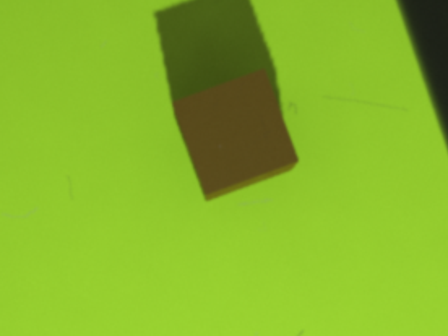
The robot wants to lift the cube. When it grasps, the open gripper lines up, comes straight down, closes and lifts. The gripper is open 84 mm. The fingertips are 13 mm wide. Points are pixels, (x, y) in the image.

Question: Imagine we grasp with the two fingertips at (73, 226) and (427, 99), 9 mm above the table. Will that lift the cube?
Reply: Yes
